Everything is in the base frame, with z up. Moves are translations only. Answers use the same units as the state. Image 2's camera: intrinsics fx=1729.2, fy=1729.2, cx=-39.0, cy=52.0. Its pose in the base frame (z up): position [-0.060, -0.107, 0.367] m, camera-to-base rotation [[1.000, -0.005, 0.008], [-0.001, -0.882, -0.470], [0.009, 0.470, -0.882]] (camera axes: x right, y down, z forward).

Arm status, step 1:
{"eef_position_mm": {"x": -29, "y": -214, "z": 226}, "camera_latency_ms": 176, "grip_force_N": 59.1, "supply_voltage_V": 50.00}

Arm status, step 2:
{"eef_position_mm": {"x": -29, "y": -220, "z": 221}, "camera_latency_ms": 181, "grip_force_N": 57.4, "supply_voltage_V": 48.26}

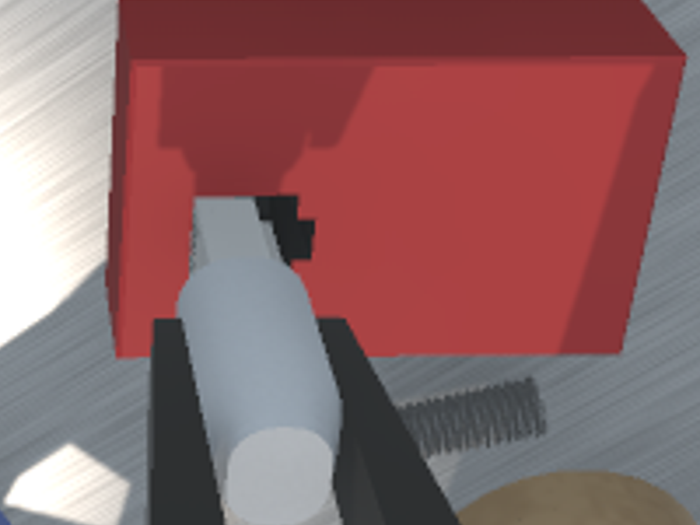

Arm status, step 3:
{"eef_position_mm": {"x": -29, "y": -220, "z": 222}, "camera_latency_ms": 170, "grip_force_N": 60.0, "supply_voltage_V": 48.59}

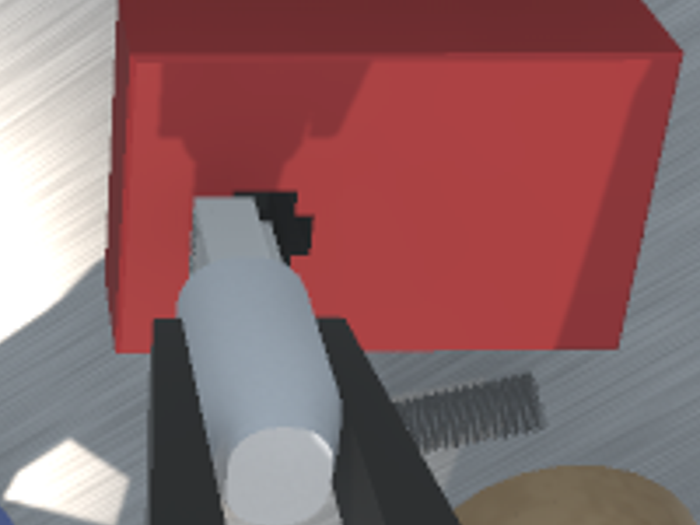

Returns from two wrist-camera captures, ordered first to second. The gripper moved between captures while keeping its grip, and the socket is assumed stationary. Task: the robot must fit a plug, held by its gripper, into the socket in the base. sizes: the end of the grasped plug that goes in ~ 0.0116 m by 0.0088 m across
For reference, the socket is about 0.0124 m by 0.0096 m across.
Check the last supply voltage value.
48.59 V
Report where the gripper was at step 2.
{"x": -29, "y": -220, "z": 221}
